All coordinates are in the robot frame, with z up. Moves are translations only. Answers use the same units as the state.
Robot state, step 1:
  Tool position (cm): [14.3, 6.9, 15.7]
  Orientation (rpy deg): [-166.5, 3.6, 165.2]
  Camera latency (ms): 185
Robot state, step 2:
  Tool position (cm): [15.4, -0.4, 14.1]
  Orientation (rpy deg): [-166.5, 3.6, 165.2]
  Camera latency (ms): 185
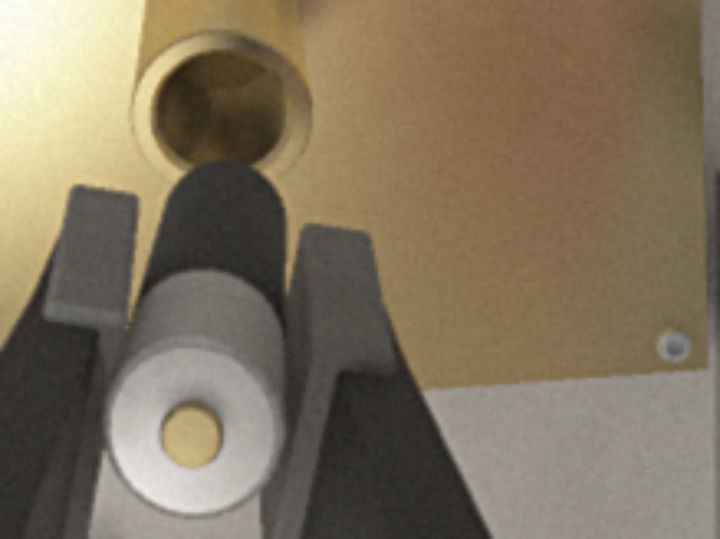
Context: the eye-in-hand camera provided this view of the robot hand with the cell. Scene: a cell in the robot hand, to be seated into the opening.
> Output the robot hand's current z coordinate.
14.1
